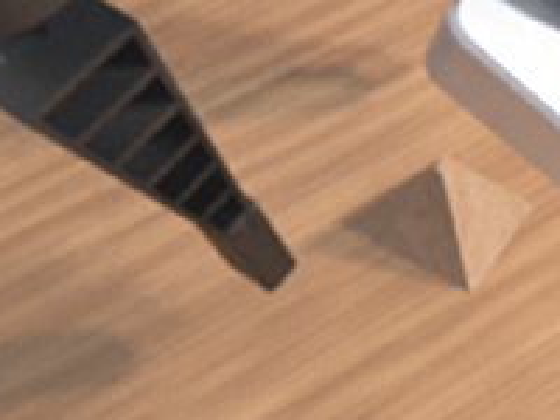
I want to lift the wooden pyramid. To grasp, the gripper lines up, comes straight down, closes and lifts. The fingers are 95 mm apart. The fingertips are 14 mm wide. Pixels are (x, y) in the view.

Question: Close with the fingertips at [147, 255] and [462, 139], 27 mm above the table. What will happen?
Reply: A finger catches its edge, and pushes it aside.
